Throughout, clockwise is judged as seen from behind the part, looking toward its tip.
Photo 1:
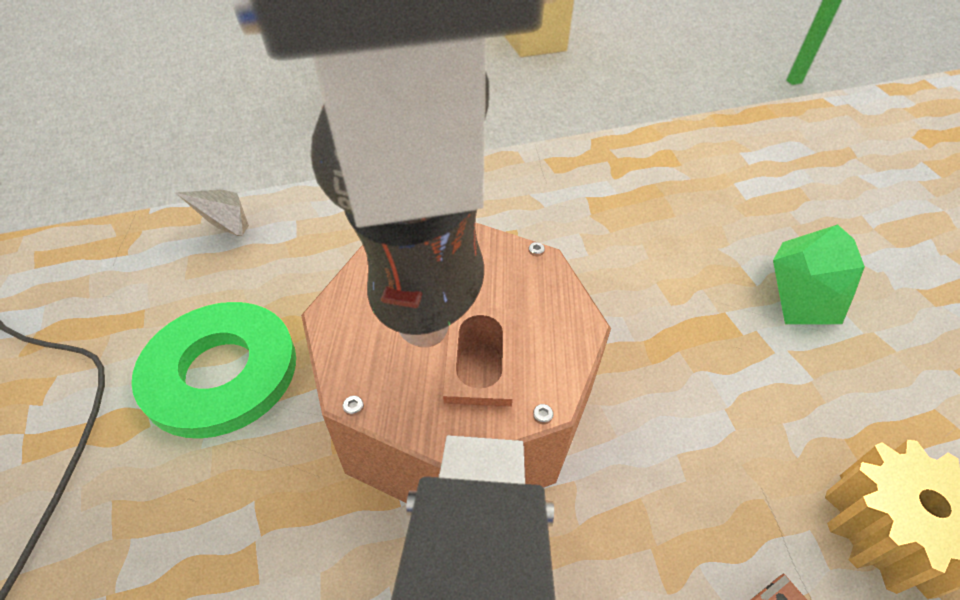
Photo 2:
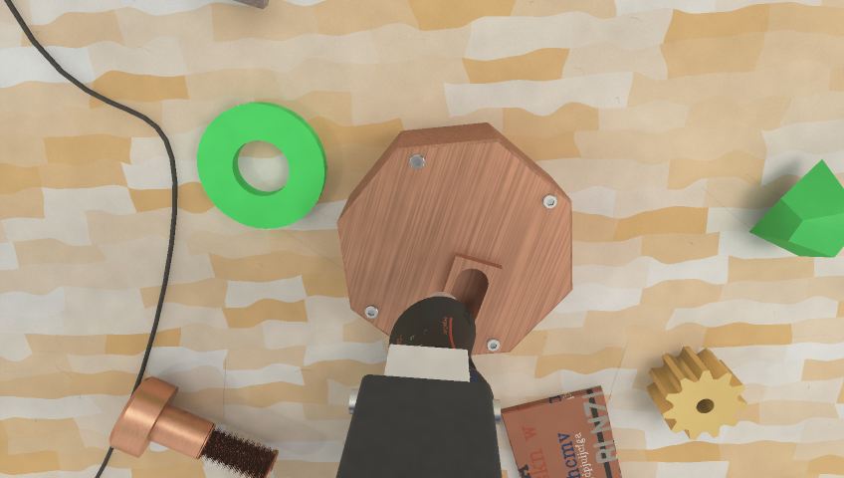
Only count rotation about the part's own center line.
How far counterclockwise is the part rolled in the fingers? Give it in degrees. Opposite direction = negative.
-23

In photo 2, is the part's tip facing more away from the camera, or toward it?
Away

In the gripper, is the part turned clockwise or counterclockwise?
Clockwise
